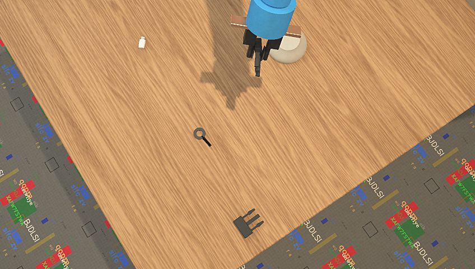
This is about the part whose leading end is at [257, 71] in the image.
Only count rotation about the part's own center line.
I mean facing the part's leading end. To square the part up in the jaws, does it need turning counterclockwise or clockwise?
clockwise
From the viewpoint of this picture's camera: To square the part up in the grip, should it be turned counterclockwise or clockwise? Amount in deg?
clockwise, 15.5 degrees
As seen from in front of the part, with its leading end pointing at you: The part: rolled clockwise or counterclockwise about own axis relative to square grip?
counterclockwise
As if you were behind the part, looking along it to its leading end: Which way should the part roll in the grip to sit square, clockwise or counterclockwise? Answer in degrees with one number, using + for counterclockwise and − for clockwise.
15.5
